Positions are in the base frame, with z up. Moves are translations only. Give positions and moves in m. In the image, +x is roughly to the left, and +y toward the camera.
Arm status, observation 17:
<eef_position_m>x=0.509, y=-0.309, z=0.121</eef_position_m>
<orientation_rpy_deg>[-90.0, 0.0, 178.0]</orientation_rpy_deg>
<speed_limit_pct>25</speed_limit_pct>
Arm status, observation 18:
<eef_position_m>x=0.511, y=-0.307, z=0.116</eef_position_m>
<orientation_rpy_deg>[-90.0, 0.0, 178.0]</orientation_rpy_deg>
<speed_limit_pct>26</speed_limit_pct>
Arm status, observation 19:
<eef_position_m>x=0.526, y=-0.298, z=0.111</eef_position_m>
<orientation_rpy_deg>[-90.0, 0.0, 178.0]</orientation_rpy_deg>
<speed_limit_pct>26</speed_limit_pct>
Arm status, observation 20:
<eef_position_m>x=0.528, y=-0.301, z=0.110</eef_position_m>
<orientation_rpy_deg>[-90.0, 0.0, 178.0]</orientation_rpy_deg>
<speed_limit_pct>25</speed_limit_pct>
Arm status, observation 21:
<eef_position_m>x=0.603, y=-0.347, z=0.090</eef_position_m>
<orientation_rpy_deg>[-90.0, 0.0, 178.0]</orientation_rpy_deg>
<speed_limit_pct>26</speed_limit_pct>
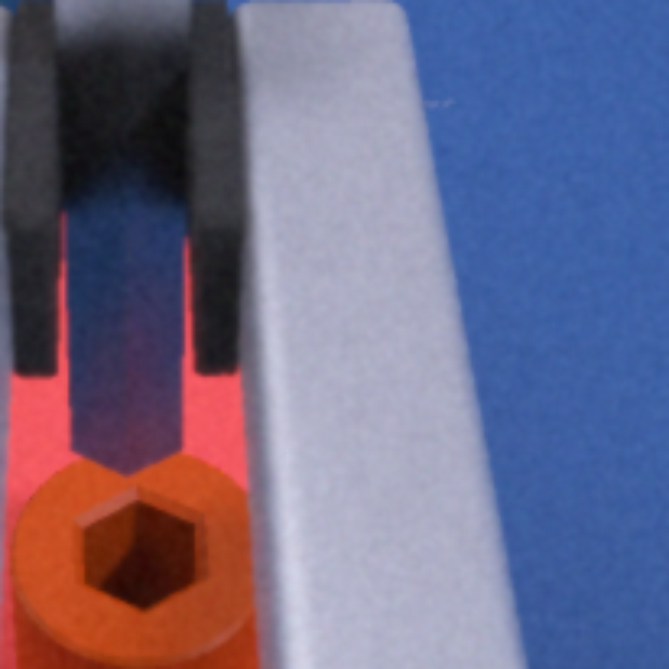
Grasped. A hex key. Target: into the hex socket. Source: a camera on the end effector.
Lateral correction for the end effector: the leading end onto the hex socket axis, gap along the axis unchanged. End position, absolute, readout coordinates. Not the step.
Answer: x=0.602, y=-0.347, z=0.090

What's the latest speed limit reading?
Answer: 26%

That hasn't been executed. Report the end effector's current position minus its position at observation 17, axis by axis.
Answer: x=0.094, y=-0.038, z=-0.031

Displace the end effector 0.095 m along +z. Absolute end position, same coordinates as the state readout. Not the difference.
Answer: x=0.603, y=-0.347, z=0.185
